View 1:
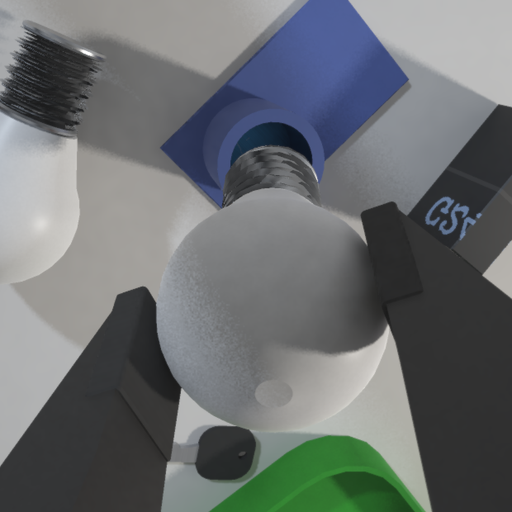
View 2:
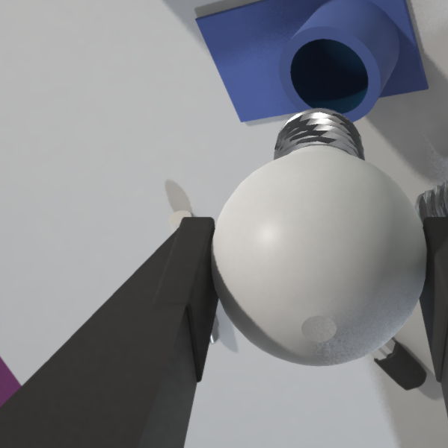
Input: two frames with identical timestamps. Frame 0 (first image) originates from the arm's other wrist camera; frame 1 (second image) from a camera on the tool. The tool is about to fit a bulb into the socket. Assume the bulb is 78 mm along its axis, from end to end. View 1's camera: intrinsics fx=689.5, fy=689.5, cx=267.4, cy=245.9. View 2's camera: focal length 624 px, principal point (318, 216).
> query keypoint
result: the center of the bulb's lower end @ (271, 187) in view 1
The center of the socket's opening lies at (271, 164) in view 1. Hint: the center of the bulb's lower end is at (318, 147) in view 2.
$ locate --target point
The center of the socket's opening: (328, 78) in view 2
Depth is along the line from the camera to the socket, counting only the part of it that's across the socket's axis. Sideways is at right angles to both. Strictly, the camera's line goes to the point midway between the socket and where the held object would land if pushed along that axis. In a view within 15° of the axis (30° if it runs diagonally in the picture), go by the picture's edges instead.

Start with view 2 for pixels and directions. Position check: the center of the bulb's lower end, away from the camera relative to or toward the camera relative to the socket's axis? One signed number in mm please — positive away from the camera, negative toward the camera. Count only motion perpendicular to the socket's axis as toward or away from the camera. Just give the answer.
0
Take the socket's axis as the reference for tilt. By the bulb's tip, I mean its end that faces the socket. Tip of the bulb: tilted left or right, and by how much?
Left by 12°
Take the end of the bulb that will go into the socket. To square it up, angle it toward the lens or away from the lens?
Toward the lens
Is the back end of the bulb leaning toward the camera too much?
Yes
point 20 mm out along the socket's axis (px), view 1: (289, 178)
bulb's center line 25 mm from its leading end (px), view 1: (272, 235)
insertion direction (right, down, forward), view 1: [-0.25, -0.31, 0.92]
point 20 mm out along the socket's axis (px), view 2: (309, 106)
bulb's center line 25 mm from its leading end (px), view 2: (318, 189)
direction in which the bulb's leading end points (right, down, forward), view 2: [0.00, -0.53, 0.85]
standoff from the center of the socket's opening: 34 mm
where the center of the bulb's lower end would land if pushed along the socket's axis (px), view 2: (351, 94)
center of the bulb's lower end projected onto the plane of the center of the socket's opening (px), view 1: (244, 161)
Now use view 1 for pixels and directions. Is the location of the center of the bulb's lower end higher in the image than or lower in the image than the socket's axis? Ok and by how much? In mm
higher, 1 mm
